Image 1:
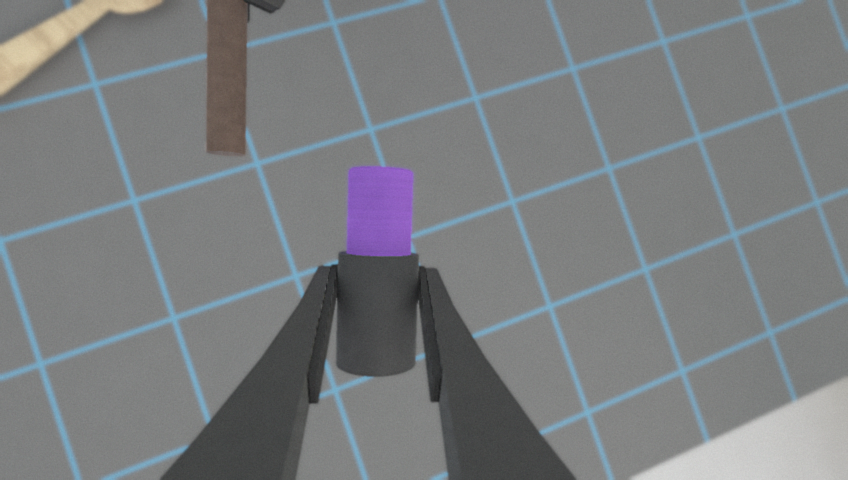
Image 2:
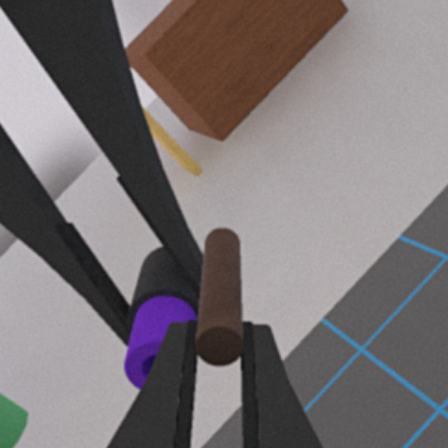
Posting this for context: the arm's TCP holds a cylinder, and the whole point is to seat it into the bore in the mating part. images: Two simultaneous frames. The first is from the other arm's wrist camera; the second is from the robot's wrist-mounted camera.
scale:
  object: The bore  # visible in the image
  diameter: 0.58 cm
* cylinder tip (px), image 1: (226, 153)
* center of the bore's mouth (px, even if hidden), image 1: (381, 169)
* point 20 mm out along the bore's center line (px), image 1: (384, 57)
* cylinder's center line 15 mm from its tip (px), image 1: (227, 51)
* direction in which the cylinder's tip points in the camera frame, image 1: [-0.03, 1.00, 0.05]
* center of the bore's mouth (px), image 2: (158, 368)
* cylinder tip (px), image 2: (222, 244)
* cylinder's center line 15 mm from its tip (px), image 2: (221, 289)
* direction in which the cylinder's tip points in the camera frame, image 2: [-0.06, -0.48, 0.88]
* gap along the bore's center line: 0.1 mm
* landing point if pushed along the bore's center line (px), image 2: (222, 243)
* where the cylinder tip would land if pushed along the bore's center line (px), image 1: (226, 154)
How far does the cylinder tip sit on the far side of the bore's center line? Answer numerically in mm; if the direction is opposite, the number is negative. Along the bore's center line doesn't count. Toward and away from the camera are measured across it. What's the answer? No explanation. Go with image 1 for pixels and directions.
-7.6
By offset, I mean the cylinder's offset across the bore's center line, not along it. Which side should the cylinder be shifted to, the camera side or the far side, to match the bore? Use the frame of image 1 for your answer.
The far side, 7.6 mm.
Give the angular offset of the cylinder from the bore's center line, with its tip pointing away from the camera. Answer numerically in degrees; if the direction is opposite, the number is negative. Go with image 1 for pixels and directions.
0.0
